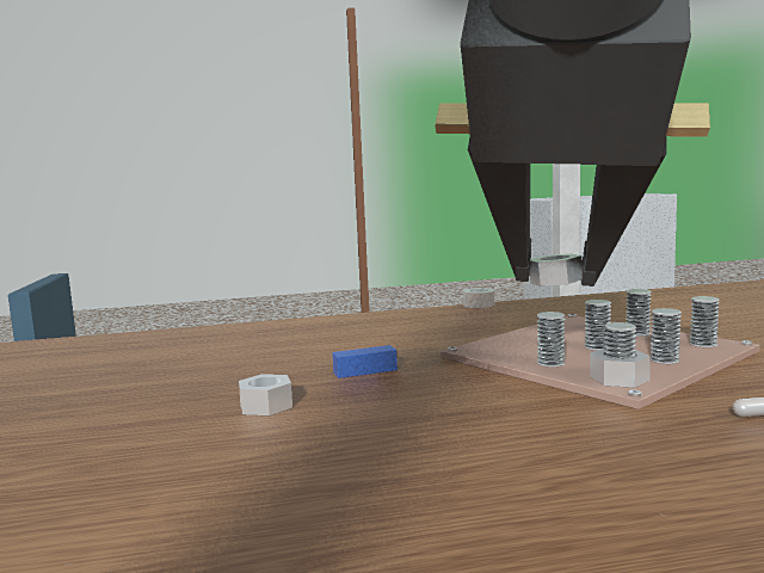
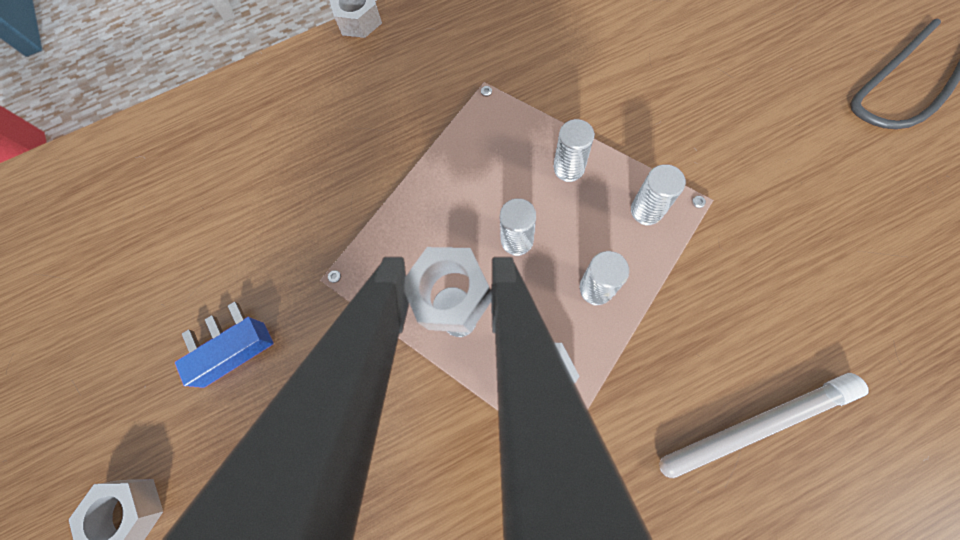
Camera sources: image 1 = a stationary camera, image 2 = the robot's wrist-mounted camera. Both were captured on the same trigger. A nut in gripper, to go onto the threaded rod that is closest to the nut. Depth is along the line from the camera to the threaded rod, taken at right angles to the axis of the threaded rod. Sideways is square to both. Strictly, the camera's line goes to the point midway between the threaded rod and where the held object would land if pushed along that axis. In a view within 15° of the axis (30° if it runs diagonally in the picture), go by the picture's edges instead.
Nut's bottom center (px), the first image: [556, 281]
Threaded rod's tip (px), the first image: [550, 314]
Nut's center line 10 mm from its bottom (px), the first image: [555, 264]
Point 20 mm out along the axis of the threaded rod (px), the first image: [550, 280]
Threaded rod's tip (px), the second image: [451, 305]
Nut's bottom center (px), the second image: [453, 295]
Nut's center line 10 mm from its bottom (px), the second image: [446, 287]
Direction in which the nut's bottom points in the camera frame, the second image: [0.16, 0.31, 0.94]
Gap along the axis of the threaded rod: 19.3 mm
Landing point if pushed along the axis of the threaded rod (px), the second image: [459, 308]
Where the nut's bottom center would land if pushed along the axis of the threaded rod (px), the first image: [556, 314]

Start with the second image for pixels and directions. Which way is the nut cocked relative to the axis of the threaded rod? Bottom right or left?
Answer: Right

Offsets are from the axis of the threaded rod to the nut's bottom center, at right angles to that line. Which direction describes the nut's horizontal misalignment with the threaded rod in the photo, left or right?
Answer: Right

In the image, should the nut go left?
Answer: Yes

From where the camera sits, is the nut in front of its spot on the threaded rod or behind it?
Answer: in front

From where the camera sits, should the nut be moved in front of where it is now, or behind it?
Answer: behind

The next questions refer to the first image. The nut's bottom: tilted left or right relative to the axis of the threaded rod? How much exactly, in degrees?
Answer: Right, 5°
